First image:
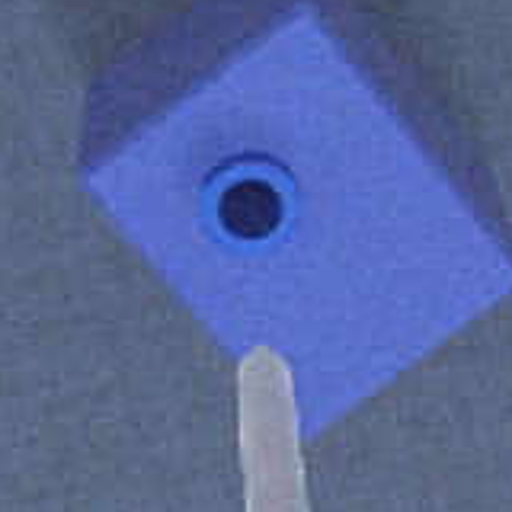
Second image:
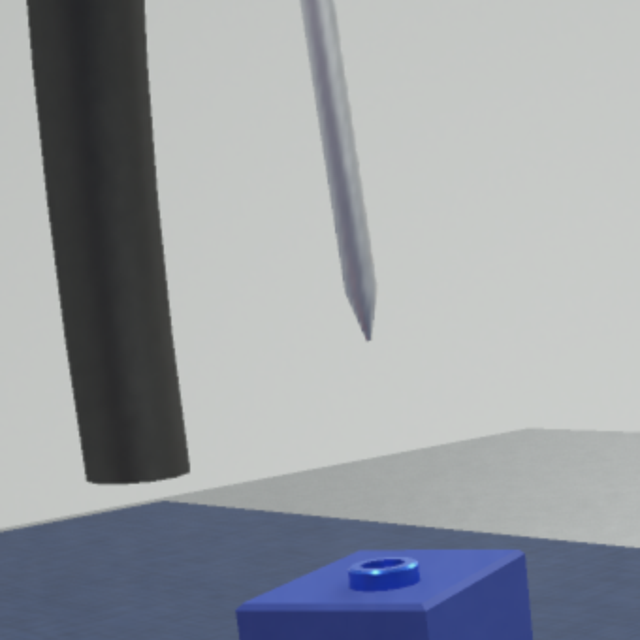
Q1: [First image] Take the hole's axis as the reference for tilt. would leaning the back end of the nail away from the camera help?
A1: yes

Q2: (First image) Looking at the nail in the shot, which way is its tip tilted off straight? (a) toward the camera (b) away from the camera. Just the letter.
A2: b

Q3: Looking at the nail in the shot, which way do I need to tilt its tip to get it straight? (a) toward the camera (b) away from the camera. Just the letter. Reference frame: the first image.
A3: a

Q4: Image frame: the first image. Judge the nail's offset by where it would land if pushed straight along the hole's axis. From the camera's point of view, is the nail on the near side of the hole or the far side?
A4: The far side.

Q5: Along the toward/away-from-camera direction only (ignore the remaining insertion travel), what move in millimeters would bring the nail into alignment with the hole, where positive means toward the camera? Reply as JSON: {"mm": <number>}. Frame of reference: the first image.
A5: {"mm": 1.8}
